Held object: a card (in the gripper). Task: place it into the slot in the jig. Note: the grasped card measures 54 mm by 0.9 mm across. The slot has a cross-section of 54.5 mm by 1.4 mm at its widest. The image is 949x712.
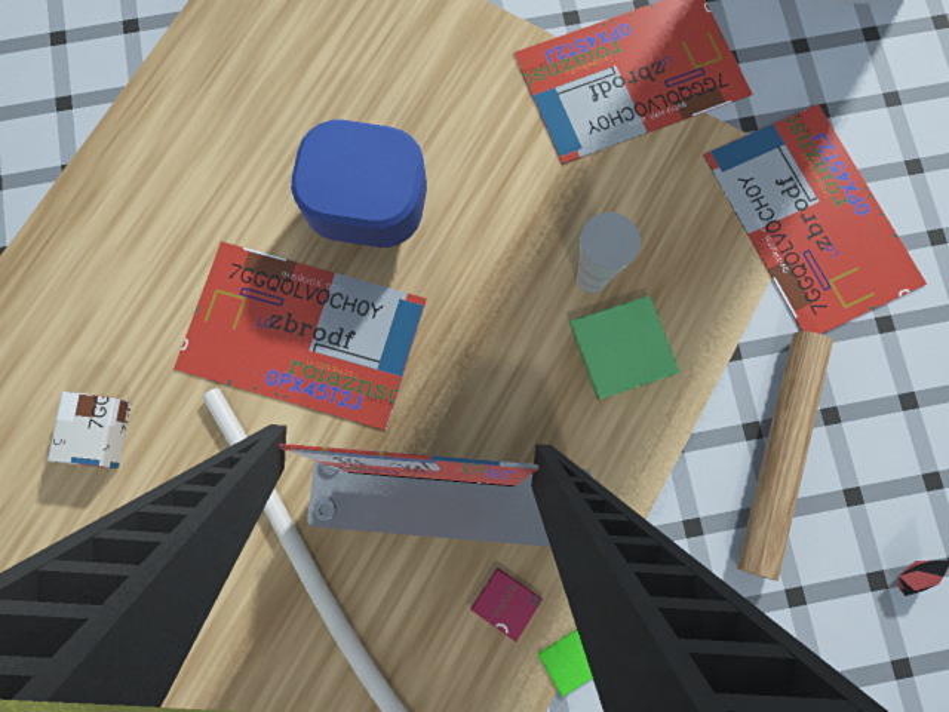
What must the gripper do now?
It's lined up and straight, so guide it straight in.
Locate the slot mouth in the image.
x=431, y=477
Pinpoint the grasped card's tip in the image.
x=430, y=477
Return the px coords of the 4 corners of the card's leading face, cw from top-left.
x=349, y=468, x=511, y=482, x=511, y=485, x=348, y=471
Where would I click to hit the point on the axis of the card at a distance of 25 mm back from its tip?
x=425, y=472
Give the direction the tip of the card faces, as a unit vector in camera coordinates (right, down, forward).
[0.00, 0.20, 0.98]
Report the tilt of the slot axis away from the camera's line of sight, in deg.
4.2°
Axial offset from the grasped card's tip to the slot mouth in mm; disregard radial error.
Hard to tell when looking along the axis: about 0 to 19 mm. A side view would help.
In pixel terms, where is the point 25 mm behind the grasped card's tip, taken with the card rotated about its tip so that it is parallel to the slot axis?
x=425, y=472
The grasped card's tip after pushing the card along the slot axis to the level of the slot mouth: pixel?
x=431, y=478
